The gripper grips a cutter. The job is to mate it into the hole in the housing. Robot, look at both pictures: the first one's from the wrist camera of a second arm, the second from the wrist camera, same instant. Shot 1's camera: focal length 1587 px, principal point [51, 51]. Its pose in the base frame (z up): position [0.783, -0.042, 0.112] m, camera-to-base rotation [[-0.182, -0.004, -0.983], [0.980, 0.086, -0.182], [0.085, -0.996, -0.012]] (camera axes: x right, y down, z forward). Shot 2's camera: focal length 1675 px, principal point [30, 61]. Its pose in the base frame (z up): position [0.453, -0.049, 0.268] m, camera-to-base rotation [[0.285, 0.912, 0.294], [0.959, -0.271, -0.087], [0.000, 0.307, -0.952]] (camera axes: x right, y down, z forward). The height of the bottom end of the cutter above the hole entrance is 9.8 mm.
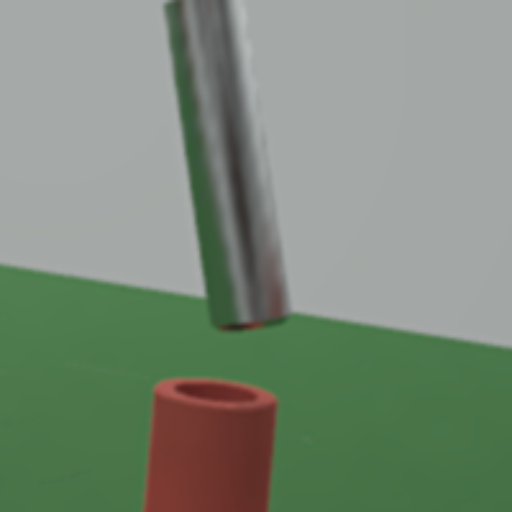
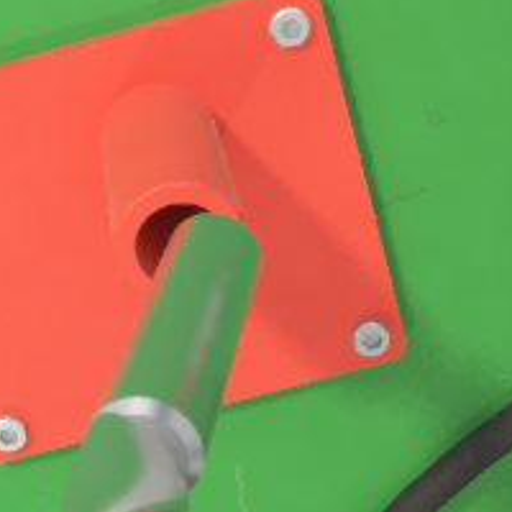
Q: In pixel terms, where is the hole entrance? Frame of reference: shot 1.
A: [215, 392]
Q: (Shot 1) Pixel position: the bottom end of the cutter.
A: [252, 326]
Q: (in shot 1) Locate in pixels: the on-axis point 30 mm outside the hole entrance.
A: [233, 189]
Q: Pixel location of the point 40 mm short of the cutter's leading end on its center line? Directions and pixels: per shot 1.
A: [211, 61]
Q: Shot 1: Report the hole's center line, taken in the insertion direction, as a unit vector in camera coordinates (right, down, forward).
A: [-0.09, 1.00, 0.01]
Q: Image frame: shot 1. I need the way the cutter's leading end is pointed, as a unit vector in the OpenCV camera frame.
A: [0.14, 0.99, -0.10]
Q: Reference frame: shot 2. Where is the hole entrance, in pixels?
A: [181, 246]
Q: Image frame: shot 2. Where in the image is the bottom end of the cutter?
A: [216, 253]
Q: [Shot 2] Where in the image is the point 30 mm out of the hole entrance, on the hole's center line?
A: [203, 351]
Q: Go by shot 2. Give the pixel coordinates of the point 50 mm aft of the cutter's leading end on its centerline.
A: [142, 454]
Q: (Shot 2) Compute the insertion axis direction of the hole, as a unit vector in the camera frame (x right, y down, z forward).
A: [0.00, -0.31, 0.95]
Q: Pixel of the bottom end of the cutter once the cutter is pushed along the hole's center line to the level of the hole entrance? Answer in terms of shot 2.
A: [208, 222]
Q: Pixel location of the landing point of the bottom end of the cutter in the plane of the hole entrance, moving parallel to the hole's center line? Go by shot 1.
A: [246, 392]
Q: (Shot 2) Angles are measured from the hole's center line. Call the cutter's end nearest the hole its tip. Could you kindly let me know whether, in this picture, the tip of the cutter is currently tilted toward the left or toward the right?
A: The tip is tilted toward the right.
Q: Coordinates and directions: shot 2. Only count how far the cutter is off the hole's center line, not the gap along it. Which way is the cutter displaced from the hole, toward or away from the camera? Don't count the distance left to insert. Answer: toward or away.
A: toward
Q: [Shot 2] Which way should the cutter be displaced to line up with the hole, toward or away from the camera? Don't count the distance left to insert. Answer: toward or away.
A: away
